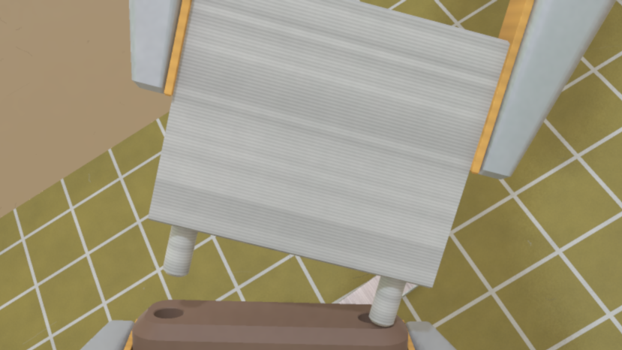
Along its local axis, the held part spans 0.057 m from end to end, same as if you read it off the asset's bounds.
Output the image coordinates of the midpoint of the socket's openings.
[270, 315]
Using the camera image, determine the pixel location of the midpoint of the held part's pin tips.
[278, 297]
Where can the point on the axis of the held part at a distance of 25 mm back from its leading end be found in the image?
[310, 175]
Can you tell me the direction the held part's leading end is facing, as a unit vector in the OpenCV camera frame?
[-0.25, 0.94, 0.24]
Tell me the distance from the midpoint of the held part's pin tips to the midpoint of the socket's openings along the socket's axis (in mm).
5.1
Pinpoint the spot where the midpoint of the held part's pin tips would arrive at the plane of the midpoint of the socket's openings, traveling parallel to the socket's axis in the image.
[278, 322]
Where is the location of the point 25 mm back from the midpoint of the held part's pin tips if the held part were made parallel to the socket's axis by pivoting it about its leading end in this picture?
[280, 170]
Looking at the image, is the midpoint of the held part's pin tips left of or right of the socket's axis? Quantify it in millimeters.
1.5 mm right
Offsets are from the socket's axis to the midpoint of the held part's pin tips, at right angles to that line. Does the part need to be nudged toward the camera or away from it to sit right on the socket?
Away from it
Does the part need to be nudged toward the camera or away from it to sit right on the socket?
Away from it
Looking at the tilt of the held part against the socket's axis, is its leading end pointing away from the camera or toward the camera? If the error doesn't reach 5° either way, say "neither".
neither
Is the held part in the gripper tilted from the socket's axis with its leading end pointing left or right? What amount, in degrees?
13° left
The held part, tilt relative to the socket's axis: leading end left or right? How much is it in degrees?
13° left
